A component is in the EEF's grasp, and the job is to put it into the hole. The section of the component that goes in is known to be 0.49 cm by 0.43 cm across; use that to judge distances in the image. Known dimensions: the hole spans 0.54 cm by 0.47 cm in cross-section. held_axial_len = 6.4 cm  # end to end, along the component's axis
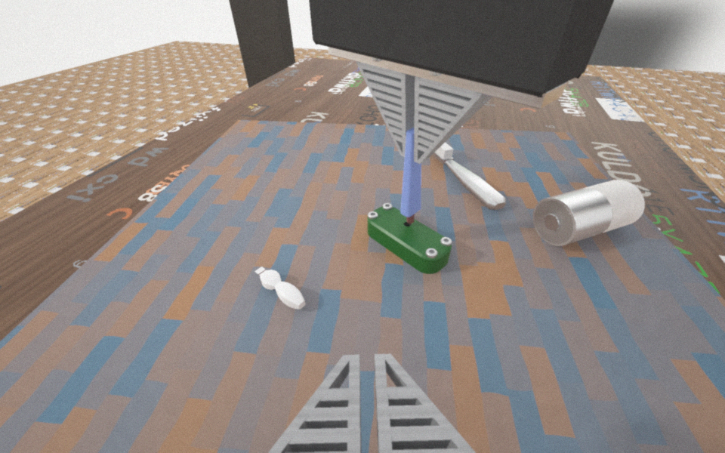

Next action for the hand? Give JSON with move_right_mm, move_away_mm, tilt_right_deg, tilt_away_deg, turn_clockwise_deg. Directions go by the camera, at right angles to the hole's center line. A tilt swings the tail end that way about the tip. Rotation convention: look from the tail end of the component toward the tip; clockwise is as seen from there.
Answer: {"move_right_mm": -1.8, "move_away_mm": 0.3, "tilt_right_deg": 3, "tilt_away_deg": 2, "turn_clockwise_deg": 0}
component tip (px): (410, 221)
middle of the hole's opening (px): (407, 224)
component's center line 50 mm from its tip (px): (413, 154)
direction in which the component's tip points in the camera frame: [0.07, 0.75, 0.66]
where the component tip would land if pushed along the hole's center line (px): (410, 224)
